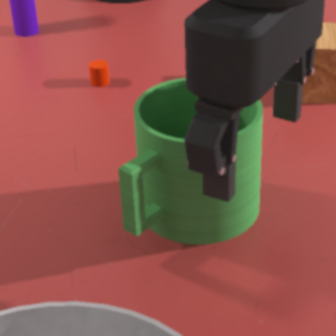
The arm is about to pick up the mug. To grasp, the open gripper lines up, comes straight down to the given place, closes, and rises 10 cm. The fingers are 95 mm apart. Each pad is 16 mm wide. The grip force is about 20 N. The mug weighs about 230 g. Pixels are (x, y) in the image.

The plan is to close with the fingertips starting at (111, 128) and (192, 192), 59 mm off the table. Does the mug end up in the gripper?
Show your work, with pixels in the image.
Way in: clear.
The fingers overlap it by 24 mm from their tips.
Width at the pads: 56 mm
Once gripped, the pads press on it head-on.
Weight: about 230 g
Center of mass: (194, 171), 33 mm horizontally from the middle of where it's gripped
The pads can hold that.
Answer: Yes
